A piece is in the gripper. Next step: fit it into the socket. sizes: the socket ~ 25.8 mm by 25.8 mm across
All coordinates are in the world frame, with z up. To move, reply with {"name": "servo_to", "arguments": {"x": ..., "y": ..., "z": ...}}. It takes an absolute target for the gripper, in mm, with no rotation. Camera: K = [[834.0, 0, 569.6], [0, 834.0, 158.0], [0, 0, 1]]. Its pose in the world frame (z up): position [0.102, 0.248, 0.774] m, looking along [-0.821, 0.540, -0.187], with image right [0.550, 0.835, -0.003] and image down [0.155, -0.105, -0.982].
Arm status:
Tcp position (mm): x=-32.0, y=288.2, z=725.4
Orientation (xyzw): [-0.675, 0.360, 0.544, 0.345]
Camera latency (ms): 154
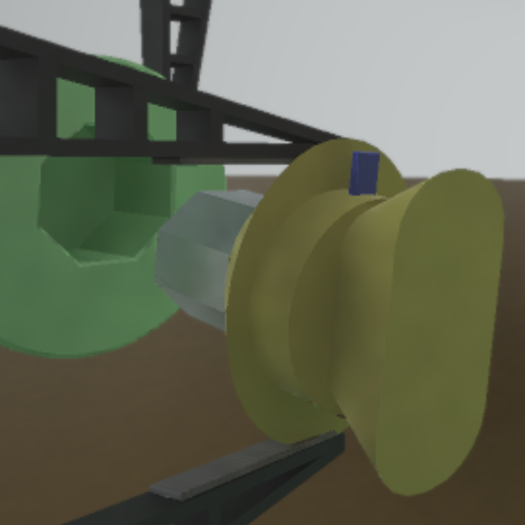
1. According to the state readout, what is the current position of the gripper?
x=-32.0, y=288.2, z=725.4
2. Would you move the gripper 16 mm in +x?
{"name": "servo_to", "arguments": {"x": -16.0, "y": 288.2, "z": 725.4}}
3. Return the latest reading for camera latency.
154 ms
